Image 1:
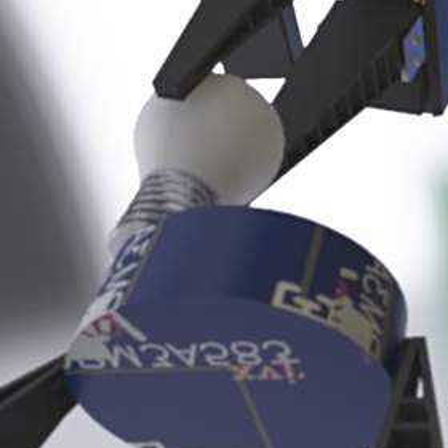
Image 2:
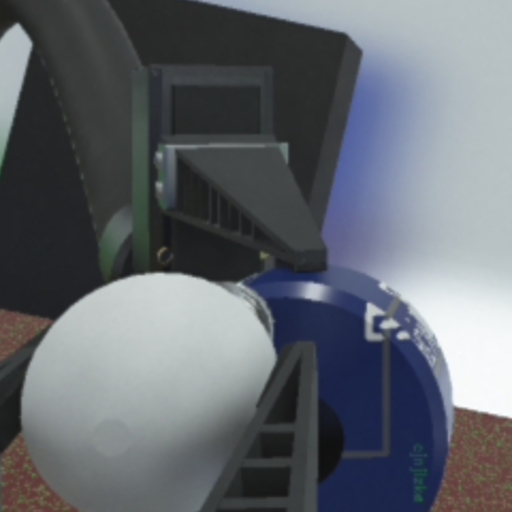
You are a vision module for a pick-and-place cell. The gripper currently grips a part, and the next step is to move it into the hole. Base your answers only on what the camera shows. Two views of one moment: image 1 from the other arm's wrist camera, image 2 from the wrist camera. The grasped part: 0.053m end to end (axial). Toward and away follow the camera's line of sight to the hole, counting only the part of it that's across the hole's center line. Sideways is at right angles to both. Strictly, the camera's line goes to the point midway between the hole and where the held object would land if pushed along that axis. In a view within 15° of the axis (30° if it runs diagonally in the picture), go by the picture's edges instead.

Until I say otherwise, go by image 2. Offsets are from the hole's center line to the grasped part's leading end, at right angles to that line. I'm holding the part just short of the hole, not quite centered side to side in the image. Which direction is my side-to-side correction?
Rightward.

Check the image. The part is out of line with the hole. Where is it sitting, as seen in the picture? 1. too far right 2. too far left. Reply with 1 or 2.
2

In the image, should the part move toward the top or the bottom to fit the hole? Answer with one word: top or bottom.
bottom

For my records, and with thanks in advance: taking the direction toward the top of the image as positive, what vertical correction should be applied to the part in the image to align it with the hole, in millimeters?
-20.9 mm
